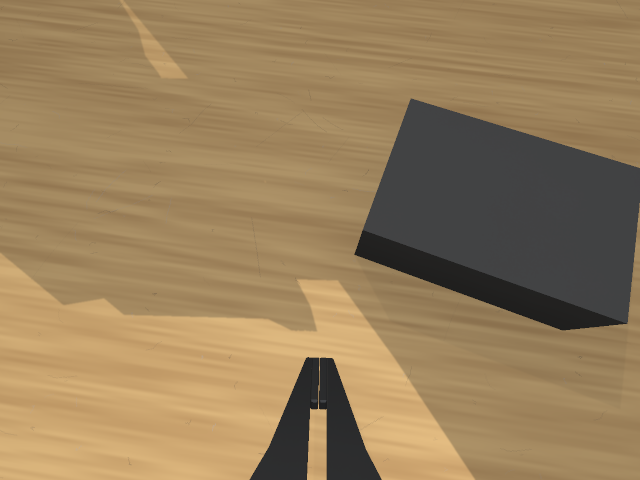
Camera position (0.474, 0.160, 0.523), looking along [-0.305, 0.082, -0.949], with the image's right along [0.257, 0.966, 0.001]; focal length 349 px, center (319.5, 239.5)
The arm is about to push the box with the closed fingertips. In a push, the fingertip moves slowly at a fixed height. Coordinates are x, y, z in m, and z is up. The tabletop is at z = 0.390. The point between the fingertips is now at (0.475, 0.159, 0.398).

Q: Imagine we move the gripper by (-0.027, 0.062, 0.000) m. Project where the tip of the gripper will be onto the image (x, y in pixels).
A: (459, 242)

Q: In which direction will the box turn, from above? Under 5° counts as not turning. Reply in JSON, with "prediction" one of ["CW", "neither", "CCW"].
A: {"prediction": "neither"}

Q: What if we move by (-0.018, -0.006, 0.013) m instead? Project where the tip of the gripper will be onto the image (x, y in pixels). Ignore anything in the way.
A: (287, 310)

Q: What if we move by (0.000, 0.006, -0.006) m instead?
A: (335, 356)

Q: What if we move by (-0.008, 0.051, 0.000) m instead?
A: (451, 298)
